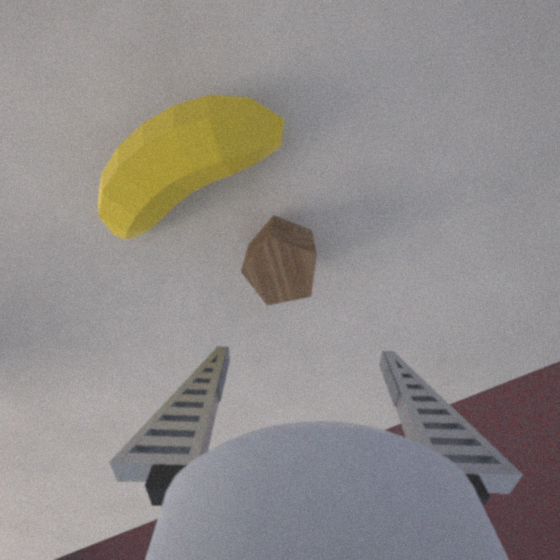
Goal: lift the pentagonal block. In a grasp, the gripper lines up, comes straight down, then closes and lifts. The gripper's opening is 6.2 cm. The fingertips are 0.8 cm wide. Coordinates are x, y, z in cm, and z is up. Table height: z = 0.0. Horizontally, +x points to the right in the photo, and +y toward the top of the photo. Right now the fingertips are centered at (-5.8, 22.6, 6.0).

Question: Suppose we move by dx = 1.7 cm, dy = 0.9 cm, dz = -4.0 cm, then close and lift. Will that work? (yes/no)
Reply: no

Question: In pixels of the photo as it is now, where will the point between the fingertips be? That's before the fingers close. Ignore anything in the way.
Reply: (334, 286)
